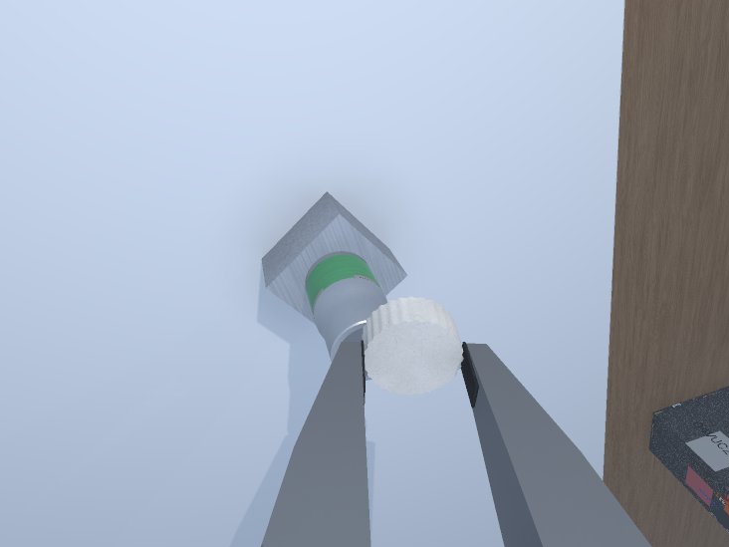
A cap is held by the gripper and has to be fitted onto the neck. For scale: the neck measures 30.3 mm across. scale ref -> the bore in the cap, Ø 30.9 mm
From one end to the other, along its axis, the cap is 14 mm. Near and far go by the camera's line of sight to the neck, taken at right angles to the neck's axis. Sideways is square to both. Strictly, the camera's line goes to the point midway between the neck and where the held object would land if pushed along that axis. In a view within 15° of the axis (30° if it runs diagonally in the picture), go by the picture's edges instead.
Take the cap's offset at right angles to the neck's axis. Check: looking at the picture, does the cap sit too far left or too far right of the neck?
Too far right

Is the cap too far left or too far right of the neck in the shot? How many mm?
Right, 17.4 mm

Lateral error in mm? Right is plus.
17.4 mm

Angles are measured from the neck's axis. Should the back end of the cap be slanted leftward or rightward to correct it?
It should be slanted rightward.

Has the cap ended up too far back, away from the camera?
No

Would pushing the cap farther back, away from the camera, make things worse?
No
